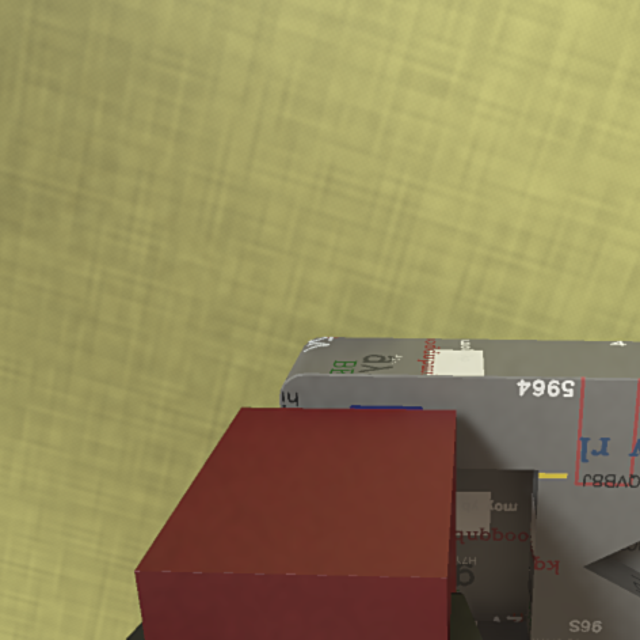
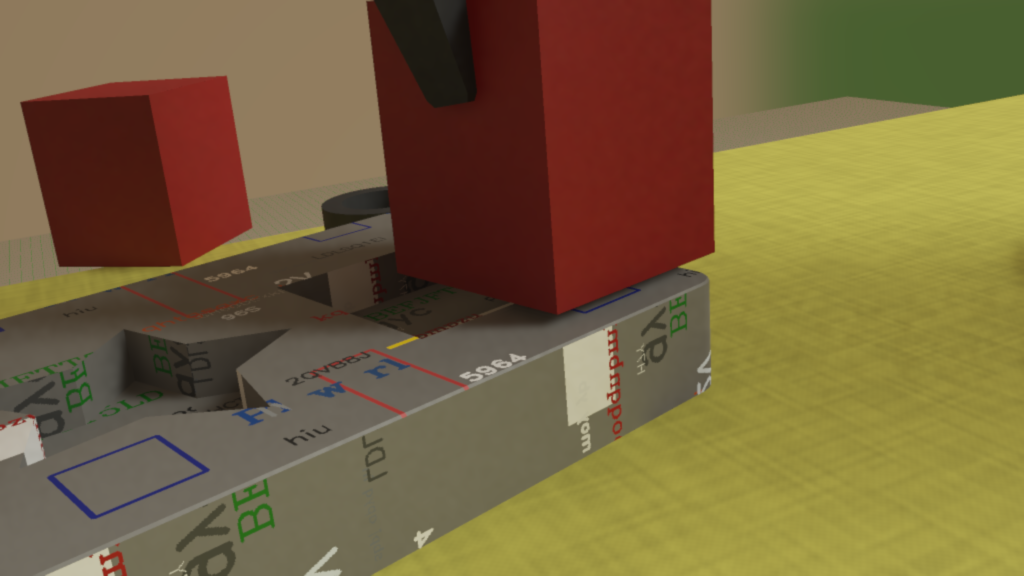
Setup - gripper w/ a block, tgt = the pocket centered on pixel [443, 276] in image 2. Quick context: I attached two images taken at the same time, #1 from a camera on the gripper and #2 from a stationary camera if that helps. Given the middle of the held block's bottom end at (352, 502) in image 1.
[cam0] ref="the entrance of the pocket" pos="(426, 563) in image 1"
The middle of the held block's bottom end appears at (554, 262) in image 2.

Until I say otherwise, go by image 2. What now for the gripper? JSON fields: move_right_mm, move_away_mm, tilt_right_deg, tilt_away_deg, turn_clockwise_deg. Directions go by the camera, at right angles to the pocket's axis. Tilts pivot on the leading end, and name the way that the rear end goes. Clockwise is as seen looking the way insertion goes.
{"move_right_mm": -23.1, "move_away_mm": 2.1, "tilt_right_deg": 0, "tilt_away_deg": -1, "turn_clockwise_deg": 1}
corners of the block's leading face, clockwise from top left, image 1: (241, 407), (456, 409), (456, 591), (258, 586)
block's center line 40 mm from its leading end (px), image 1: (317, 634)
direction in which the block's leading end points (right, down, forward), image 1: [0.04, -0.31, 0.95]
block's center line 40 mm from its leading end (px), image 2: (541, 62)
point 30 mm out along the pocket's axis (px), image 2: (427, 132)
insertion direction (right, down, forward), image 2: [0.08, 0.95, 0.31]
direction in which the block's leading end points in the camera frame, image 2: [0.08, 0.95, 0.30]
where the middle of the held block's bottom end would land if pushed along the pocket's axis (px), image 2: (555, 270)
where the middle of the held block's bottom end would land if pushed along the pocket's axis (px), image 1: (353, 498)
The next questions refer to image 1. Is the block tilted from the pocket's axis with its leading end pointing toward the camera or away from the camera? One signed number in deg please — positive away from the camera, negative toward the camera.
-1
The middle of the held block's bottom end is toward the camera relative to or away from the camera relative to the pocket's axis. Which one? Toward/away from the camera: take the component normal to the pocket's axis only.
toward
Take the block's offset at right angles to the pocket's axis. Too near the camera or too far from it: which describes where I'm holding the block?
Too near the camera.
